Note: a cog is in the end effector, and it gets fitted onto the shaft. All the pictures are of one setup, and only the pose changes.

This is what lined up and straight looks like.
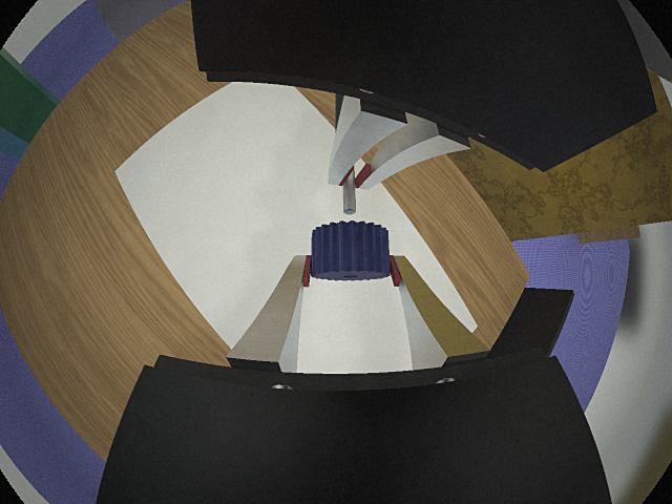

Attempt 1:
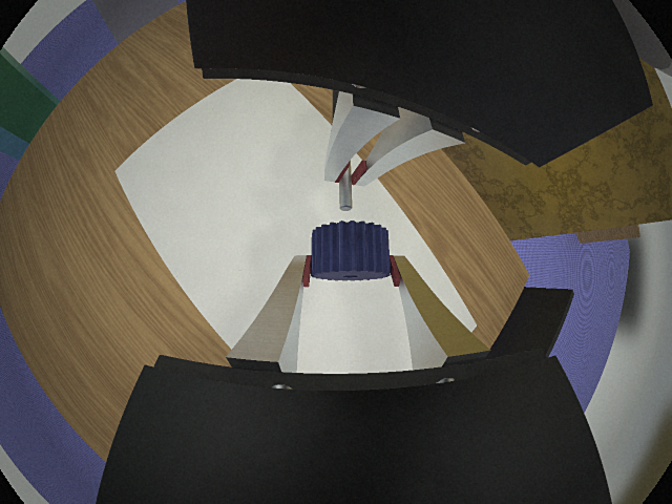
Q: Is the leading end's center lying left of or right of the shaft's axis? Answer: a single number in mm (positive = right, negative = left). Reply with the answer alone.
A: +2

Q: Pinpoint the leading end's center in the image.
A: (350,233)

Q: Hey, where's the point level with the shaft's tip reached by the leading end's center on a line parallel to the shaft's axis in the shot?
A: (349,209)

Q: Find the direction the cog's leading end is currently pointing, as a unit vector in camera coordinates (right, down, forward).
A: [0.00, -0.98, 0.19]

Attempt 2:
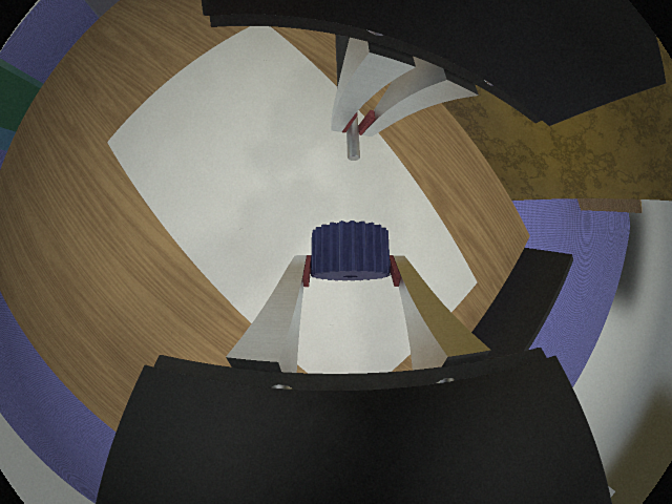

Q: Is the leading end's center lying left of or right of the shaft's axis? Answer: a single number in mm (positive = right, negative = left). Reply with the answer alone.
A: -3

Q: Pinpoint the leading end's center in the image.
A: (350,233)

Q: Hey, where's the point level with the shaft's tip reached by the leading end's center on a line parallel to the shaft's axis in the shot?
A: (347,163)

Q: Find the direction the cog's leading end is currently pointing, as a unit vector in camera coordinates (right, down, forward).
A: [0.00, -0.98, 0.19]

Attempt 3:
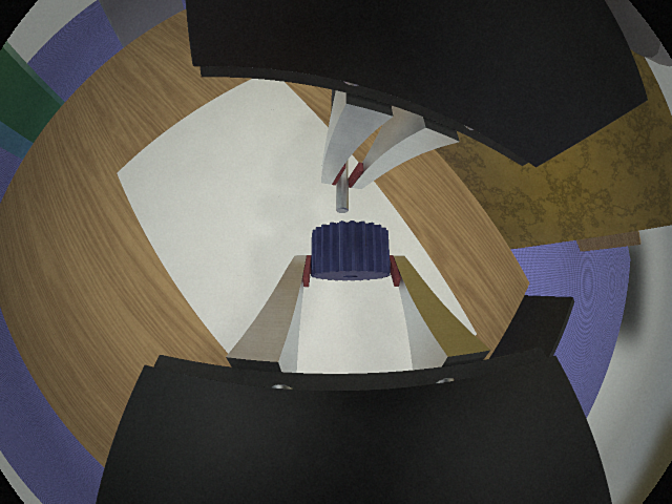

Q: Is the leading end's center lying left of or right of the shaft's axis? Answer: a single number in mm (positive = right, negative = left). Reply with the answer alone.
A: +3

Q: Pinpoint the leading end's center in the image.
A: (350,233)

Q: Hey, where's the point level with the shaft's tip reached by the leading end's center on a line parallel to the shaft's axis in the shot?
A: (349,211)

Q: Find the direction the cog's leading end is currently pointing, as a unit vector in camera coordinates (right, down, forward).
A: [0.00, -0.98, 0.19]

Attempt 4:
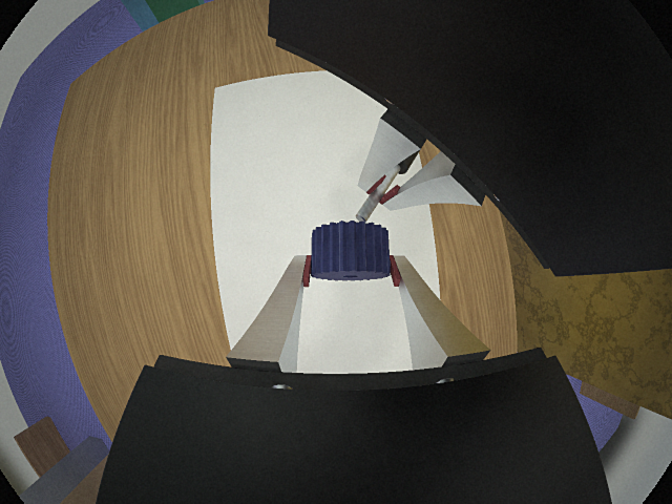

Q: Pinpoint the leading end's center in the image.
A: (350,233)

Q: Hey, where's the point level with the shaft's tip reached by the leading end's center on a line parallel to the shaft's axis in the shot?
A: (360,217)

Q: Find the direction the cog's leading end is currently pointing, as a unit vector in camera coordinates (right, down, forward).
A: [0.00, -0.98, 0.19]

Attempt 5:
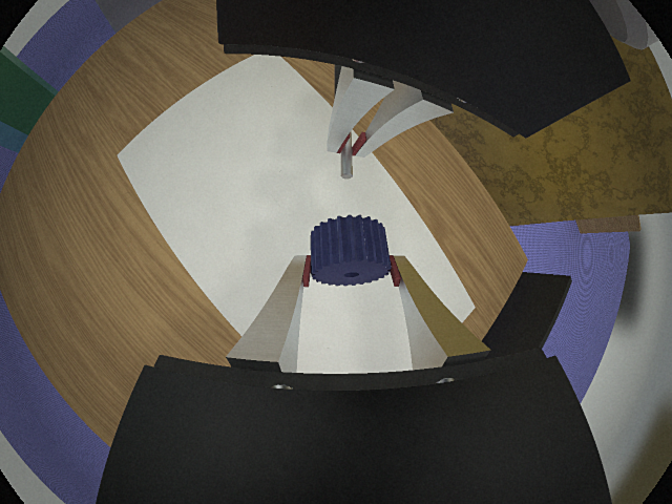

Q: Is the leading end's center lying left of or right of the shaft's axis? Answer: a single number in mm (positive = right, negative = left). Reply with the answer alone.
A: 0

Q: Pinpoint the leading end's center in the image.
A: (347,234)

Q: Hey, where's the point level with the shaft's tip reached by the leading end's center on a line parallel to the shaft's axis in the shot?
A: (347,175)

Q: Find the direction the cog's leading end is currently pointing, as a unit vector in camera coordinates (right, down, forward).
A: [-0.05, -0.93, 0.37]

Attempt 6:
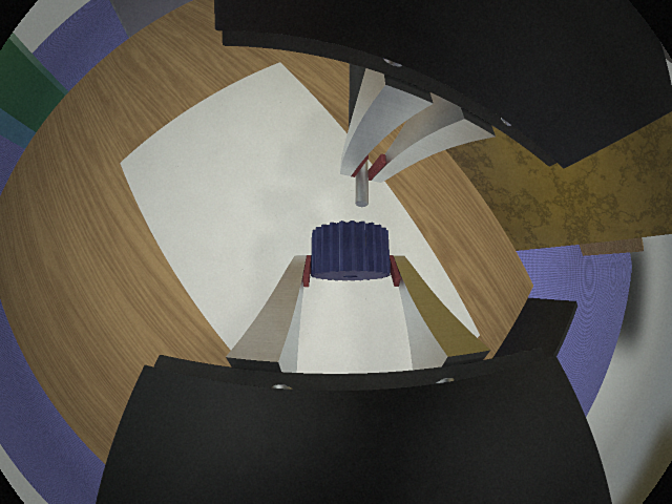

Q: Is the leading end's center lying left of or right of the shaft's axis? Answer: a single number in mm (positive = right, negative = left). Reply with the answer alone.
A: -5

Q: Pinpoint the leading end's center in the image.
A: (350,233)

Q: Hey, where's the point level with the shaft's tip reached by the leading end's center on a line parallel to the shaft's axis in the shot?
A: (350,211)

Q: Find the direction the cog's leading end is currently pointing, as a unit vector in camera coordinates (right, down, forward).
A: [0.00, -0.98, 0.19]

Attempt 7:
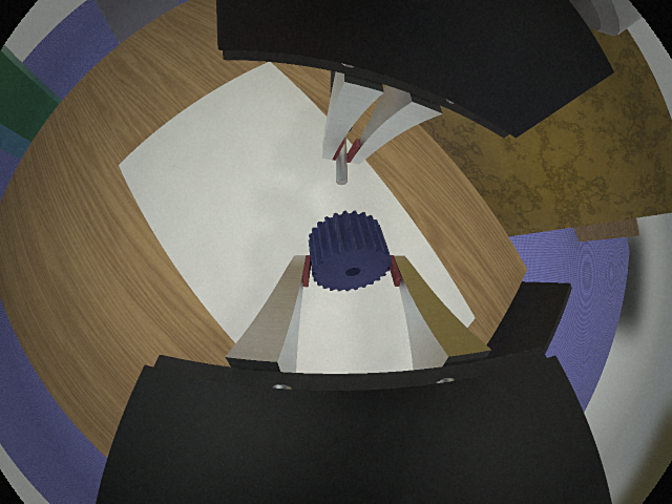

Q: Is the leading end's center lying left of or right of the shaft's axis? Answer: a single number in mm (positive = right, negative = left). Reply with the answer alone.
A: +1

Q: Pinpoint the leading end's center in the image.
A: (345,237)

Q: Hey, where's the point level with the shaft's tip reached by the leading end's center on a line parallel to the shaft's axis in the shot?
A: (344,182)

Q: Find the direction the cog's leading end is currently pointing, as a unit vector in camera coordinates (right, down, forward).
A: [-0.14, -0.81, 0.57]
